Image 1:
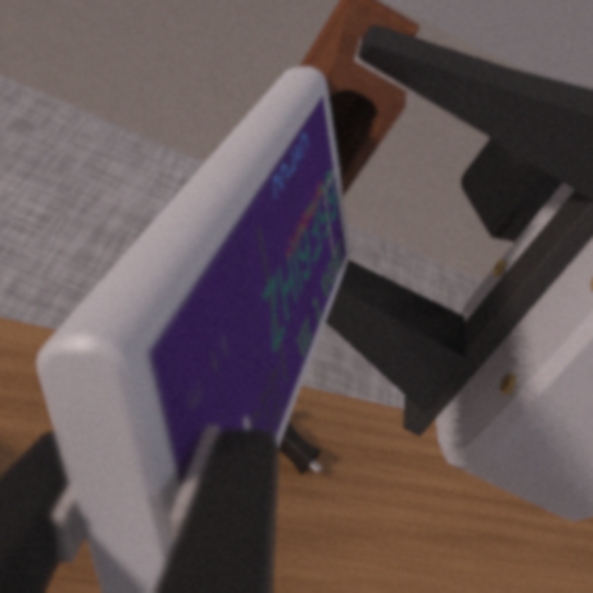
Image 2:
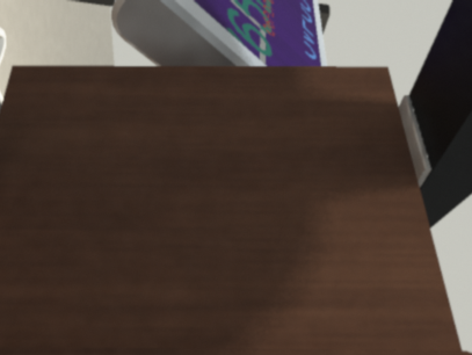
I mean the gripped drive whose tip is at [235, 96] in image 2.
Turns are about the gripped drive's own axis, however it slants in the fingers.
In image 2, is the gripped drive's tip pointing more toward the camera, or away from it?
Toward
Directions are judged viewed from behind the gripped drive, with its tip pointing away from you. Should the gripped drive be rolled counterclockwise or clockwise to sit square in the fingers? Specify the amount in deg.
Clockwise, 6°
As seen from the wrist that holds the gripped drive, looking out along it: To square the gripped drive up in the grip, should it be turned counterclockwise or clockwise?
Clockwise
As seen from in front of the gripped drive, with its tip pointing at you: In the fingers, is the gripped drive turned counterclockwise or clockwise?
Clockwise
